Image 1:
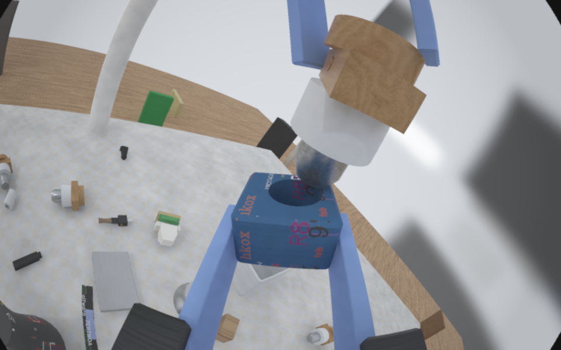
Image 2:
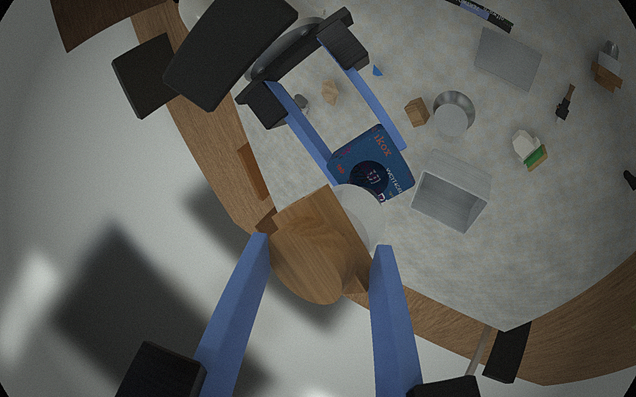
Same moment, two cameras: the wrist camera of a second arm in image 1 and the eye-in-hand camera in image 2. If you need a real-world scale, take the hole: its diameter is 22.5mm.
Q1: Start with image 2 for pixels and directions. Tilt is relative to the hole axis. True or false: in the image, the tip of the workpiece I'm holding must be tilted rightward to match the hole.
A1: False
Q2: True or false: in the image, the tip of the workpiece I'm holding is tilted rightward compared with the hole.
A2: True
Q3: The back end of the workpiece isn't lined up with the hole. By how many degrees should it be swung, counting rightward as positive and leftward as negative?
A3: +20°
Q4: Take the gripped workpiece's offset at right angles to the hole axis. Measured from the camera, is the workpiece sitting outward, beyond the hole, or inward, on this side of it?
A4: Outward
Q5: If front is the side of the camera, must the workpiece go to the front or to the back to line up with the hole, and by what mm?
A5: To the front, 11.7 mm.
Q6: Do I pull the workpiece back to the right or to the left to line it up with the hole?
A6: right
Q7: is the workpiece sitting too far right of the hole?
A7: no
